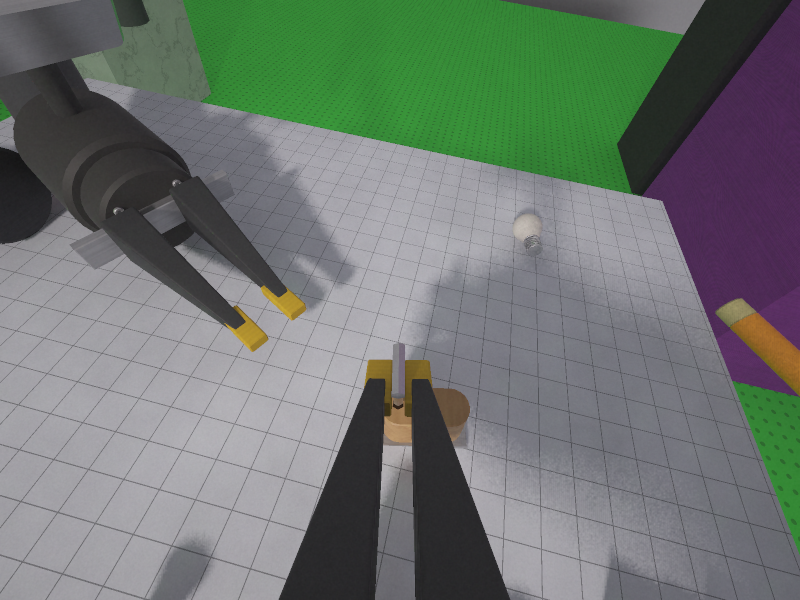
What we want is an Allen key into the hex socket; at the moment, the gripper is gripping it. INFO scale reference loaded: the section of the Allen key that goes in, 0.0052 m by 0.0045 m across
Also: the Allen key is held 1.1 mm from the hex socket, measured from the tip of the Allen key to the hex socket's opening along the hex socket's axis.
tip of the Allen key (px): (398, 401)
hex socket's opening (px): (398, 403)
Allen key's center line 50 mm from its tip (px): (399, 349)
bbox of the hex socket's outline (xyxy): [392, 398, 403, 409]
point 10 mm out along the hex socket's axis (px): (398, 395)
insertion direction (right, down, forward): [-0.01, 0.60, 0.80]
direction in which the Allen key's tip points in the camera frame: [-0.01, 0.60, 0.80]
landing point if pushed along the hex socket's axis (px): (398, 401)
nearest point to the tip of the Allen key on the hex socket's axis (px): (398, 402)
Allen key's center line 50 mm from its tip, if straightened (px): (399, 349)
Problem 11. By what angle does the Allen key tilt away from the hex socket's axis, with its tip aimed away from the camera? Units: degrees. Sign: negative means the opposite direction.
0
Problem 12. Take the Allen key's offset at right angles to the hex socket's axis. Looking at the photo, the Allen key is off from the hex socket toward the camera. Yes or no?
No
